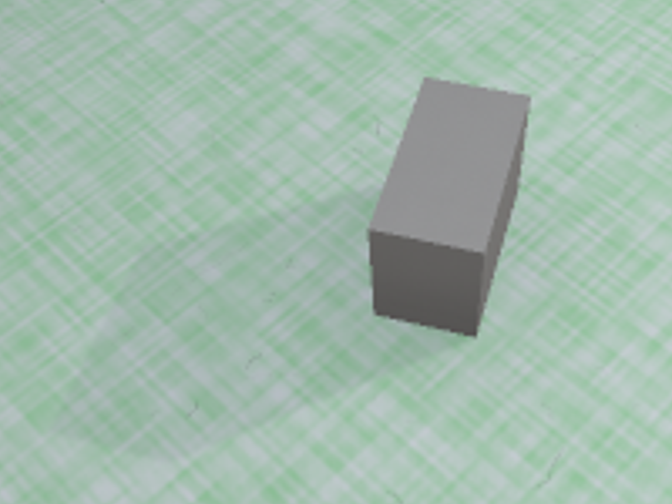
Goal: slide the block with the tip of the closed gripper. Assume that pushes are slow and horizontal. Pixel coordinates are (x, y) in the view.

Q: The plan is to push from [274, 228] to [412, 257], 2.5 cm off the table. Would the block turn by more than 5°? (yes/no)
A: yes
